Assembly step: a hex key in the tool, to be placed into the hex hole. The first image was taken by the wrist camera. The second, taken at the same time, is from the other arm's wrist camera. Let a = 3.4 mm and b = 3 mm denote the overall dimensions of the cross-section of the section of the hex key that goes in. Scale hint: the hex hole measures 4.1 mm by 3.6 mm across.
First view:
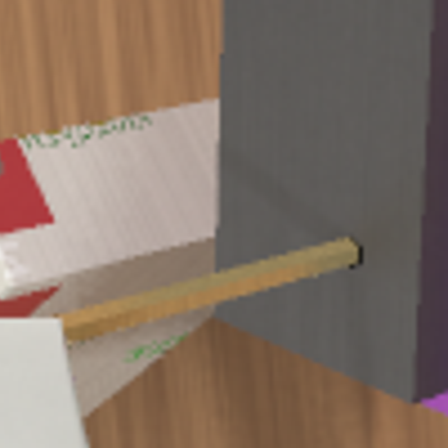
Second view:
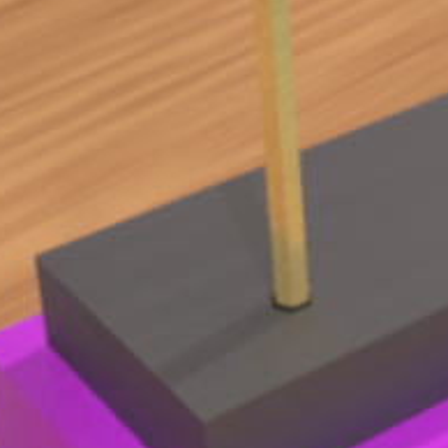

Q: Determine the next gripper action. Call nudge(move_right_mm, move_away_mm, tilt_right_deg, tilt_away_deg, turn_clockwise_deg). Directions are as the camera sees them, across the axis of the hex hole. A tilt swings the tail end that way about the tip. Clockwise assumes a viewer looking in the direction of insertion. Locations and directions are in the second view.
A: nudge(-0.1, -0.1, 0, 0, 0)
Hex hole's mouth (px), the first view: [350, 252]
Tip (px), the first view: [349, 251]
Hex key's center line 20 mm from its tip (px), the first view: [221, 286]
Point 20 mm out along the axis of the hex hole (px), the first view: [223, 287]
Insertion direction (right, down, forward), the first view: [0.82, -0.11, 0.57]
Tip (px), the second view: [292, 298]
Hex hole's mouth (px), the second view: [291, 300]
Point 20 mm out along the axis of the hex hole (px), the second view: [276, 109]
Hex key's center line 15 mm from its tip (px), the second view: [281, 156]
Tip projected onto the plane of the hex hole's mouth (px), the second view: [292, 299]
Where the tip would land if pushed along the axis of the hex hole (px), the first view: [350, 250]
